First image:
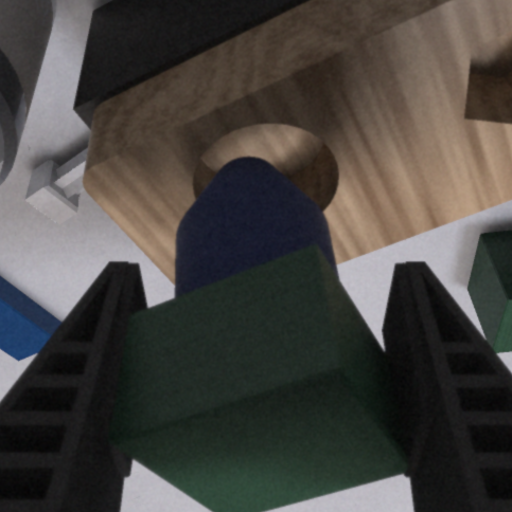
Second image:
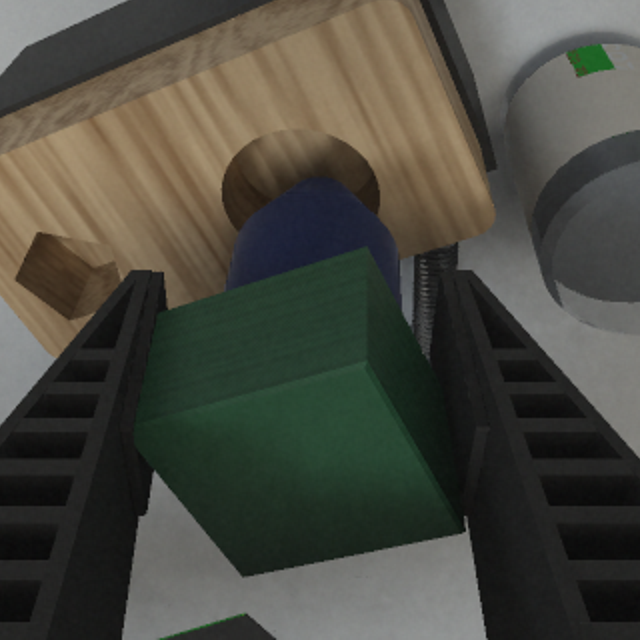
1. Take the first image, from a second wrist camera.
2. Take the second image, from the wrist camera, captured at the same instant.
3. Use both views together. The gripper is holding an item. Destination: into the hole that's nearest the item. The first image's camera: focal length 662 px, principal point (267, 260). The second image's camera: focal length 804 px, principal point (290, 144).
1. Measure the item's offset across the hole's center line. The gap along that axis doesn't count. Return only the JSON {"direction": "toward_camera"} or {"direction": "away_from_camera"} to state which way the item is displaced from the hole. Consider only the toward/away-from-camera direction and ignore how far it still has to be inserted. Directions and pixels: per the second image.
{"direction": "away_from_camera"}
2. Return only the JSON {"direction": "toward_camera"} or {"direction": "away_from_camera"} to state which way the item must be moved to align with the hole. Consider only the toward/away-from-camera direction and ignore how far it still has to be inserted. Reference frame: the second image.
{"direction": "toward_camera"}
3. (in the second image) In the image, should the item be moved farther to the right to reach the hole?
No
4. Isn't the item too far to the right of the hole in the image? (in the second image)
Yes
